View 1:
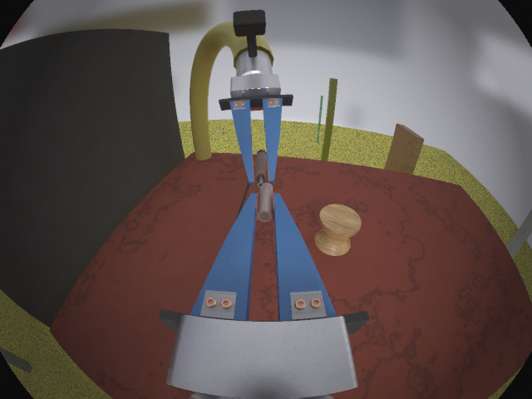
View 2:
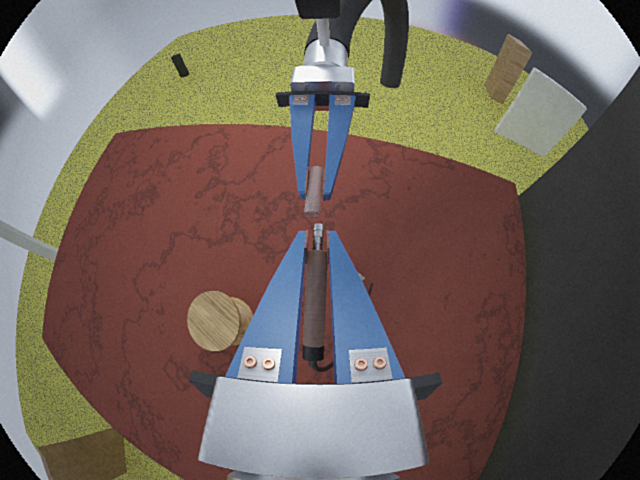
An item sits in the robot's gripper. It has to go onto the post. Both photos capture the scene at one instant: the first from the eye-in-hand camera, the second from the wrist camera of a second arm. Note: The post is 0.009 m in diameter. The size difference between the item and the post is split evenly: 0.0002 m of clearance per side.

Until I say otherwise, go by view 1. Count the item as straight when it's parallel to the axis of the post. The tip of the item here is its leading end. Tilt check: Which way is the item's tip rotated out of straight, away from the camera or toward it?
The tip is rotated 5° toward the camera.

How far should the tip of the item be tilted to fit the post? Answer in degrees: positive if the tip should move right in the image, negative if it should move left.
-3°

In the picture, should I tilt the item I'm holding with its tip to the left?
Yes

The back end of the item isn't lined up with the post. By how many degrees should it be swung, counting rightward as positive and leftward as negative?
+3°

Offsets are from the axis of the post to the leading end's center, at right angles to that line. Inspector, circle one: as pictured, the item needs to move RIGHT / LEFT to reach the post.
Left

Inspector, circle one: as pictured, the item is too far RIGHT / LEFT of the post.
Right
